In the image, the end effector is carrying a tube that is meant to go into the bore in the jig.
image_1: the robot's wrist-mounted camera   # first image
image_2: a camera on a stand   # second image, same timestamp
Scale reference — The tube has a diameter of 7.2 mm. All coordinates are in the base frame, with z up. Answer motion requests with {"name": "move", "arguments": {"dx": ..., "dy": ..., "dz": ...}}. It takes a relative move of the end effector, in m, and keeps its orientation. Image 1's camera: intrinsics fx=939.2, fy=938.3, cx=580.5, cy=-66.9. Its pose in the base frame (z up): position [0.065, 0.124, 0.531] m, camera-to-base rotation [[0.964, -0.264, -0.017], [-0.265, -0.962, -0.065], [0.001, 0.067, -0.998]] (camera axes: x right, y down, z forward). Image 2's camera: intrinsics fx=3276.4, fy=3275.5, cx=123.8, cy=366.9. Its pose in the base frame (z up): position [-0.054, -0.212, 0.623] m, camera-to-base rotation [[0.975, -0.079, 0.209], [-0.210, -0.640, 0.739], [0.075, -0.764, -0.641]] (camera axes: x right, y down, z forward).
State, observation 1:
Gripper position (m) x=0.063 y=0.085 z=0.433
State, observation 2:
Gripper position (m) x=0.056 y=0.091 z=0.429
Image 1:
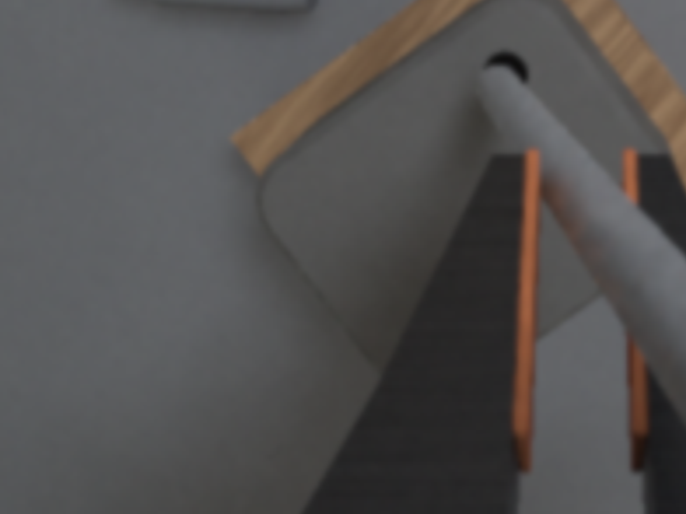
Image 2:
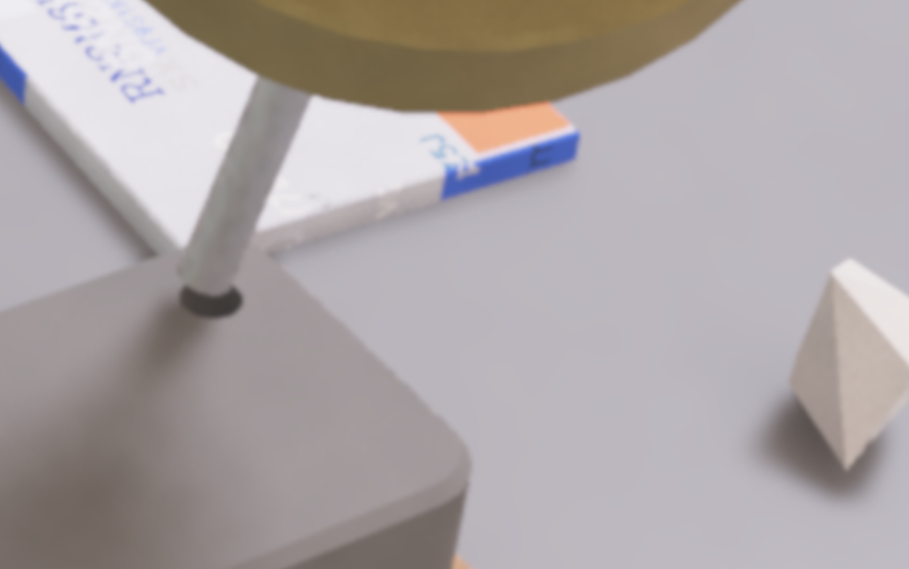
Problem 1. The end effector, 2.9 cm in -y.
{"name": "move", "arguments": {"dx": 0.000, "dy": -0.029, "dz": 0.000}}

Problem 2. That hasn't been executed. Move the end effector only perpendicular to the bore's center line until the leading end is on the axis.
{"name": "move", "arguments": {"dx": 0.001, "dy": 0.001, "dz": 0.000}}

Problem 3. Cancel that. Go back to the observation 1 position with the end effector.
{"name": "move", "arguments": {"dx": 0.007, "dy": -0.006, "dz": 0.004}}
